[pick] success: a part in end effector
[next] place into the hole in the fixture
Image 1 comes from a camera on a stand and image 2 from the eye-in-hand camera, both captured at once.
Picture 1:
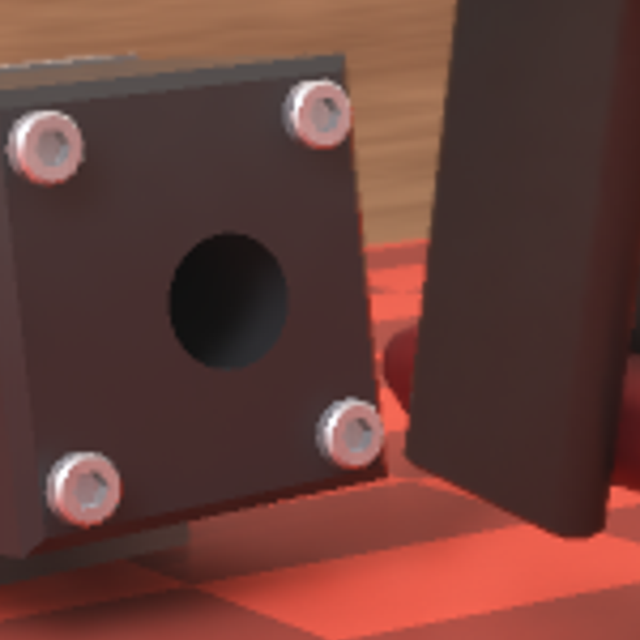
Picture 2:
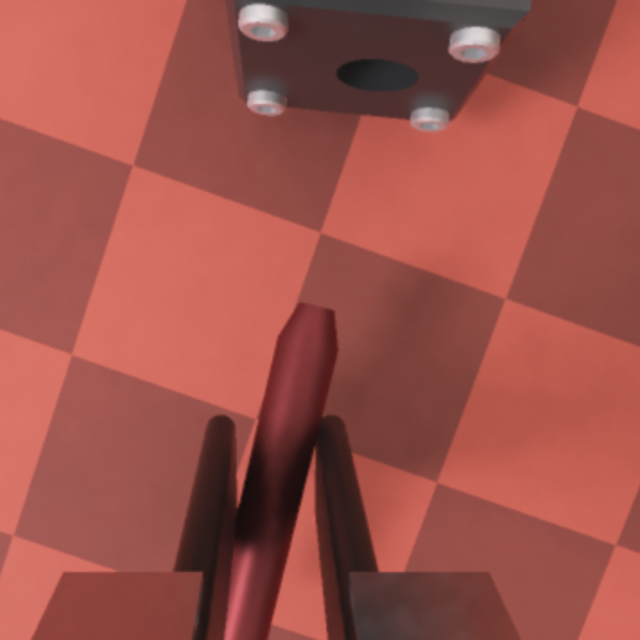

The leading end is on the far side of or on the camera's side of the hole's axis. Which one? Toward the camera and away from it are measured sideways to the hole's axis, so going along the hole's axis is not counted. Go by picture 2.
Far side

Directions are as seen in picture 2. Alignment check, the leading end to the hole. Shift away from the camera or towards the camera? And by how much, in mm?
3.0 mm towards

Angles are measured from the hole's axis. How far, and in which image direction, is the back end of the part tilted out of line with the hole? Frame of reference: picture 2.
8° to the left

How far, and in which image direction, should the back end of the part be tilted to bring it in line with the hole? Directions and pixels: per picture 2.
8° to the right

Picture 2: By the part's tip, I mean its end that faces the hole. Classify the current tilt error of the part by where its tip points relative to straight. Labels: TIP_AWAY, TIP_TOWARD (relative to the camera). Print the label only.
TIP_TOWARD

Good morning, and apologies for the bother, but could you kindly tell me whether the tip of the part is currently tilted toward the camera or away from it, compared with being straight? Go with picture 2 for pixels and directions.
Toward
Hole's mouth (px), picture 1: (229, 301)
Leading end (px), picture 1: (412, 361)
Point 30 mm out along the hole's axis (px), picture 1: (419, 311)
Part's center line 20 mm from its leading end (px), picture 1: (532, 394)
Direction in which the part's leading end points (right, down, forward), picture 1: [-0.66, -0.11, 0.74]
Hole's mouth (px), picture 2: (377, 76)
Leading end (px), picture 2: (317, 306)
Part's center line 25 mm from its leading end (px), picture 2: (282, 450)
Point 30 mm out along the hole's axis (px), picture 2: (356, 269)
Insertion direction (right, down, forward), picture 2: [0.10, -0.99, -0.09]
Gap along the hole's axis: 36.2 mm
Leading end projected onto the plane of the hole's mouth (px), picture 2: (340, 80)
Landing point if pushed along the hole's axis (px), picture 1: (181, 345)

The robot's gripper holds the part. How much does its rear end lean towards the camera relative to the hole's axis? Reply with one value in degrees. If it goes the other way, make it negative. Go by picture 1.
6

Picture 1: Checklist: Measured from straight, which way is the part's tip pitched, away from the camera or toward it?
The tip is pitched 6° away from the camera.
